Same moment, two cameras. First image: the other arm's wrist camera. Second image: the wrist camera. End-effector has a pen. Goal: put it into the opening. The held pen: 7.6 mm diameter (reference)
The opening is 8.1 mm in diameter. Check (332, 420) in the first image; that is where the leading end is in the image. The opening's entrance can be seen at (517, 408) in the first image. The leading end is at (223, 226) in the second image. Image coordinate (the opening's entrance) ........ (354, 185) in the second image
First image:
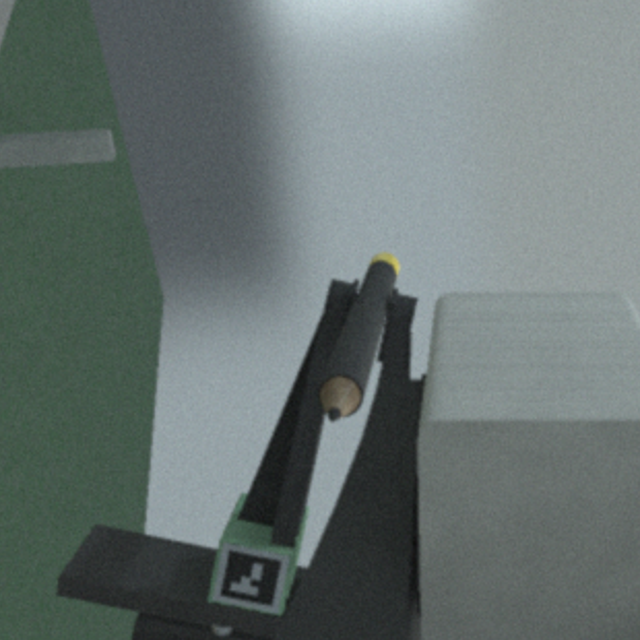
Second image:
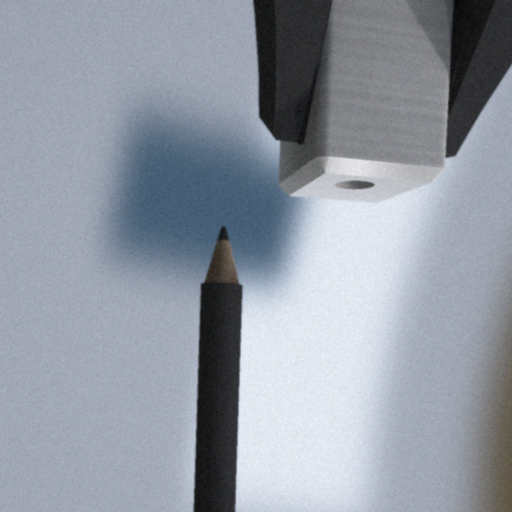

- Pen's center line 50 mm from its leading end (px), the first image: (364, 326)
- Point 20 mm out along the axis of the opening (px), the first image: (512, 356)
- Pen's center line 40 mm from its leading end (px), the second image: (216, 446)
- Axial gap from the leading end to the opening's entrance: 11.1 mm
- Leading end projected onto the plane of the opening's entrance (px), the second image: (225, 164)
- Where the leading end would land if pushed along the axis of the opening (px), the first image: (321, 453)
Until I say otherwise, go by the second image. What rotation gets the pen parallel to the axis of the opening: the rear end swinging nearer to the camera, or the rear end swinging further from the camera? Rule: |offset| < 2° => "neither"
Further
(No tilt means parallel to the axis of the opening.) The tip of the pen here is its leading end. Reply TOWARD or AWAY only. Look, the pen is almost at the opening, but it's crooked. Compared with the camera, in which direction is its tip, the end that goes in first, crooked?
AWAY
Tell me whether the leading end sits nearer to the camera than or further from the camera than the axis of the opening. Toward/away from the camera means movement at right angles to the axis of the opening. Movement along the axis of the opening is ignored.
Nearer
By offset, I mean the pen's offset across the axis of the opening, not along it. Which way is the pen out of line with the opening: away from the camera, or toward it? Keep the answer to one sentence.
It is out of line toward the camera.
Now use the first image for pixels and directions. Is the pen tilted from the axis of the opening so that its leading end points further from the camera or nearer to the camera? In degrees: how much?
Nearer, 3°
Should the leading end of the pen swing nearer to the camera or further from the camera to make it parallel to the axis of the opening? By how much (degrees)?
Further, 3°
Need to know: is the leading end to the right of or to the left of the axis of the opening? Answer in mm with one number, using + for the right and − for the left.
-26.9
